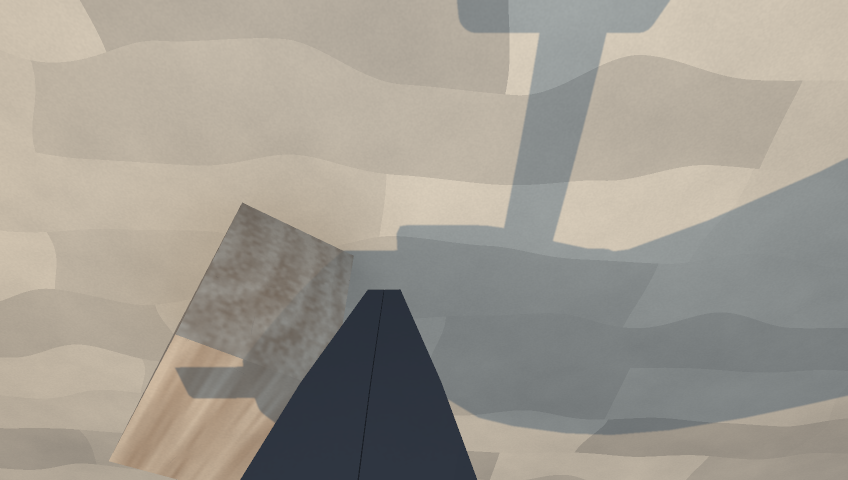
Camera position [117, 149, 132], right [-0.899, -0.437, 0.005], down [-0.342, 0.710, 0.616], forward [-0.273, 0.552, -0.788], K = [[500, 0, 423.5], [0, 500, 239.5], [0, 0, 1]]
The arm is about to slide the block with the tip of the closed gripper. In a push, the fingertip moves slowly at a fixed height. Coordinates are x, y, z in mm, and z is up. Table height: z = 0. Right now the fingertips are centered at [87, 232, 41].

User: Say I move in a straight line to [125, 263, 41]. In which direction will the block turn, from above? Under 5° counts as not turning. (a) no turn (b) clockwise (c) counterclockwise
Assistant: c

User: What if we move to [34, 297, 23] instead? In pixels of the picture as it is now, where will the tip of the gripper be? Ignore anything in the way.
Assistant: [449, 414]

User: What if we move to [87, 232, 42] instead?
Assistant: [384, 298]

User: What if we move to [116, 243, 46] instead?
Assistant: [253, 302]

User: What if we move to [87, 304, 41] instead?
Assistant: [299, 435]
